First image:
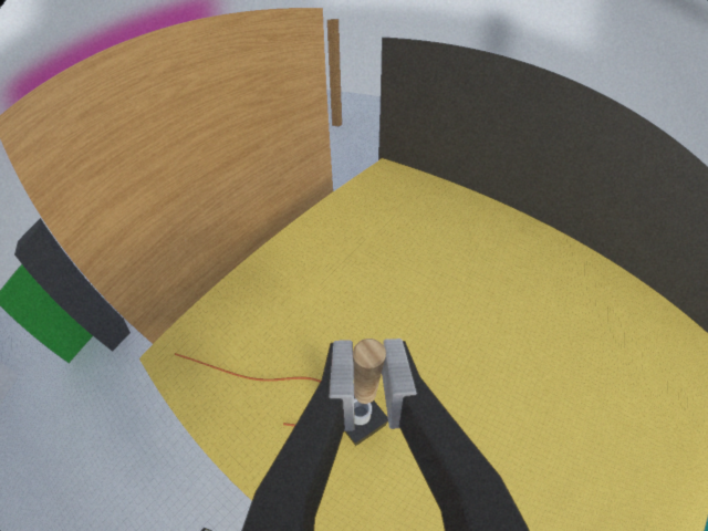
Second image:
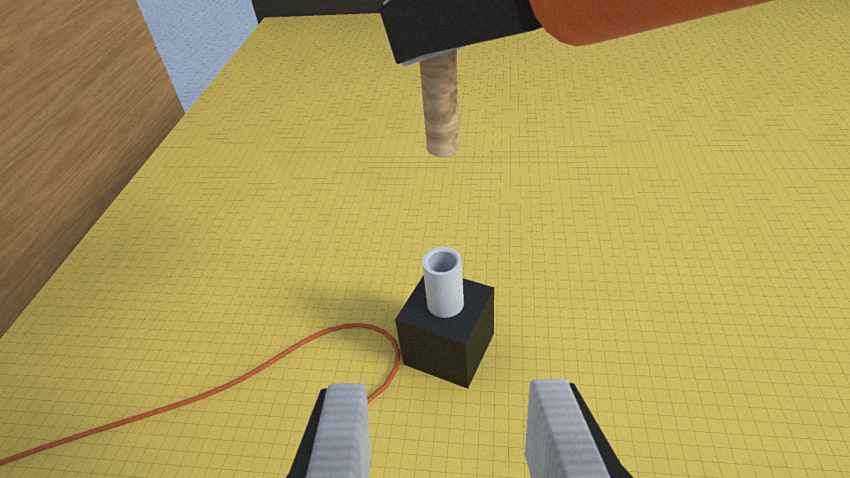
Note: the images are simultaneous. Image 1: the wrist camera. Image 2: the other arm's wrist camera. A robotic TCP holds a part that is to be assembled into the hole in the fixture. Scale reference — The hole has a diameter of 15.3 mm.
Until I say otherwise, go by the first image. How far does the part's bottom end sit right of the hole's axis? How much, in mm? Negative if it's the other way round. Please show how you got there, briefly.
Bottom at (365, 393), hole at (360, 408)
Gap along the axis ≈ 71.2 mm
Pushed straight in, it lands at (363, 413)
Its miss has a component of 3.4 px right
Scale that way ≈ 1.12 px/mm
Offset = 3.4 / 1.12 = 3.0 mm
Answer: 3.0
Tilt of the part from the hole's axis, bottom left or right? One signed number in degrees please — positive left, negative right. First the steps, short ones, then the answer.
Bottom at (365, 393)
50 mm back along its center line: (367, 367)
If it were straight, that would be at (367, 367)
The difference has a component of 0.8 px right
At about 2.03 px/mm, that's 0.8 / 2.03 = 0.4 mm
Its top leans asin(0.4 / 50) = 0° that way
Answer: 0
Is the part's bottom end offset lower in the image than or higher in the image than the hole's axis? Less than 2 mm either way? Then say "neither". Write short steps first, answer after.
Bottom at (365, 393), hole at (360, 408)
Gap along the axis ≈ 71.2 mm
Pushed straight in, it lands at (363, 413)
Its miss has a component of 5.3 px down in the image
Scale that way ≈ 1.05 px/mm
Offset = 5.3 / 1.05 = 5.0 mm
Answer: lower
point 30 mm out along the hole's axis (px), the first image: (360, 400)
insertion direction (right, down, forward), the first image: [0.01, 0.66, 0.75]
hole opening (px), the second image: (441, 260)
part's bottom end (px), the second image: (443, 149)
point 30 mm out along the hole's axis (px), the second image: (438, 217)
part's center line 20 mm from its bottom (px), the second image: (441, 108)
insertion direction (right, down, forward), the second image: [0.08, 0.72, 0.68]
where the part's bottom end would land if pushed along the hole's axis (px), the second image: (451, 264)
